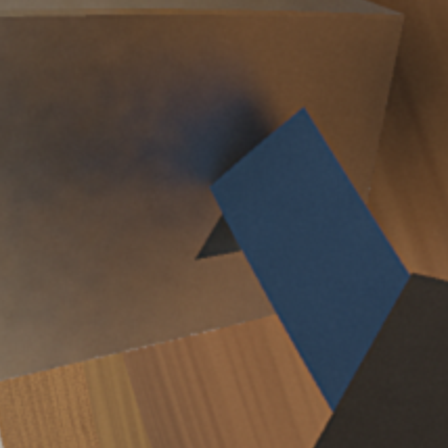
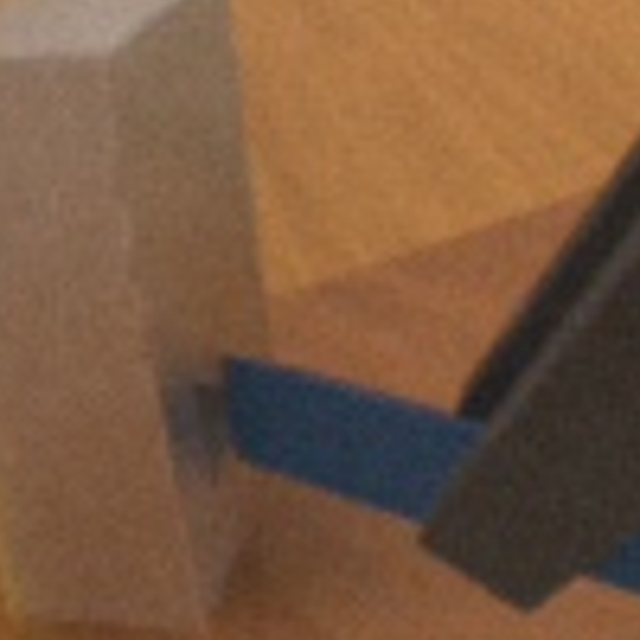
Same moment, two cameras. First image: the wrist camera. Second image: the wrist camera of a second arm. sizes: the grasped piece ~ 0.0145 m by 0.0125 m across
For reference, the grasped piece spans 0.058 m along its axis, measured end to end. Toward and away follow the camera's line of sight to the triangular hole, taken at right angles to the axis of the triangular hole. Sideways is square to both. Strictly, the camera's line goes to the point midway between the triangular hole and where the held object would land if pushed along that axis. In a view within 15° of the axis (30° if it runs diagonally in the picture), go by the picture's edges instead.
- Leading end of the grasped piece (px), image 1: (274, 157)
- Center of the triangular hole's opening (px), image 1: (251, 217)
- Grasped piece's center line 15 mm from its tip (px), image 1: (335, 261)
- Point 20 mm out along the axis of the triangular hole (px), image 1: (355, 296)
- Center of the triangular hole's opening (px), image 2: (215, 423)
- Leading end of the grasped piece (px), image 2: (251, 393)
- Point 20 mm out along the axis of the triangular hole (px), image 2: (381, 428)
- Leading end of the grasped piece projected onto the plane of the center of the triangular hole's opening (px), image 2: (235, 392)
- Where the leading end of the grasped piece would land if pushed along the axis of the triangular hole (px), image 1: (265, 151)

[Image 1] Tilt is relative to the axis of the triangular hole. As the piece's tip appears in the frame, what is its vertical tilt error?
Tip tilted up

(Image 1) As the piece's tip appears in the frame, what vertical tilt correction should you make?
Tip tilted down

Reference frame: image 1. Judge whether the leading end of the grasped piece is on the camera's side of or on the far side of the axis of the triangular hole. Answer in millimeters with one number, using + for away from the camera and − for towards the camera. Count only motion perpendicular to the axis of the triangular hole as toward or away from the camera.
-4

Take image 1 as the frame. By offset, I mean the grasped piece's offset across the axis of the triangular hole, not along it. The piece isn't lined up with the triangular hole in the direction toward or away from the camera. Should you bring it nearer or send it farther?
Farther

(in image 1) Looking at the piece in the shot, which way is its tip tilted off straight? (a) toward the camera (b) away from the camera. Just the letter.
a
